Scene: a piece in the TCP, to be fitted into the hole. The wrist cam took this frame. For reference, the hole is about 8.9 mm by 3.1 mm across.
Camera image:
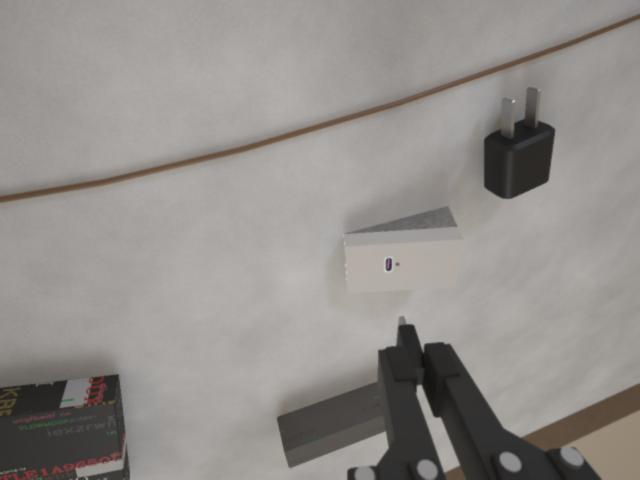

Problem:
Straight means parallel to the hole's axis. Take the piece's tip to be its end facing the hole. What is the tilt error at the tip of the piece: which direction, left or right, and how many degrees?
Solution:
Left, 3°

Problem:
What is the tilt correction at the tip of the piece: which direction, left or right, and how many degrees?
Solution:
Right, 3°
